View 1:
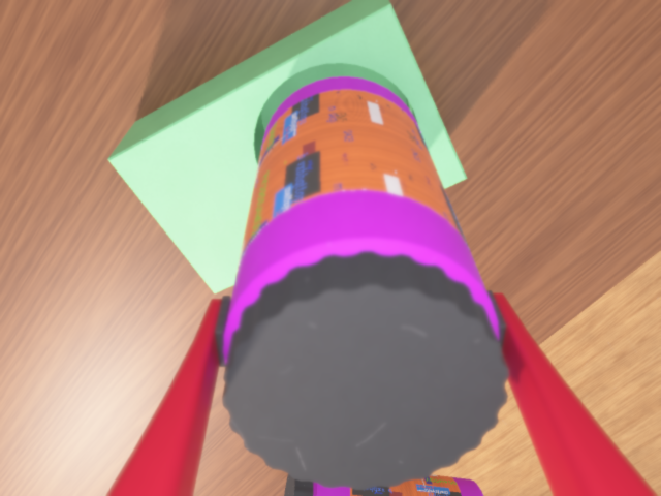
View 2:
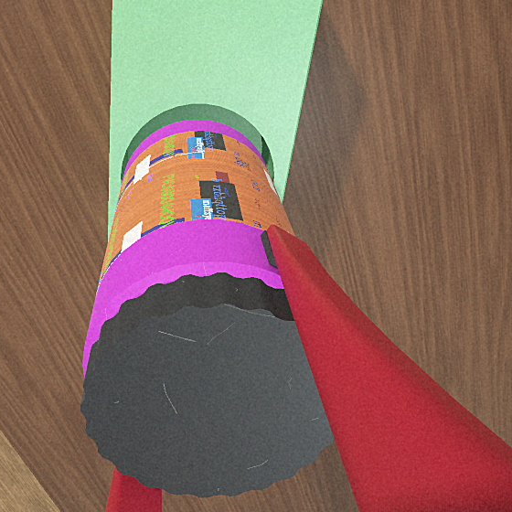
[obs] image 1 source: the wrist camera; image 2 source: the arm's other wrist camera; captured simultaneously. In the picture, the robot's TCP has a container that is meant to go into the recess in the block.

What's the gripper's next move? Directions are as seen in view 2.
It's lined up and straight, so push it straight in.
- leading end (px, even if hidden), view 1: (342, 154)
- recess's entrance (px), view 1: (336, 147)
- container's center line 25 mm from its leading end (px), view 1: (344, 182)
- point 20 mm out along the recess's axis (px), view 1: (338, 167)
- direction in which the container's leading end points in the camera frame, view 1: [-0.02, -0.54, 0.84]
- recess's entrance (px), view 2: (197, 181)
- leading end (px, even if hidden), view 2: (195, 191)
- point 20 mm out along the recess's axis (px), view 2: (199, 199)
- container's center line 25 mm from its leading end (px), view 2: (197, 216)
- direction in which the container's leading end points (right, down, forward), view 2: [-0.01, -0.52, 0.85]
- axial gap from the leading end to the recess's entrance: 7.5 mm
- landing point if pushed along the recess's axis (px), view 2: (195, 184)
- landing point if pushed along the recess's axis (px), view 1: (341, 147)
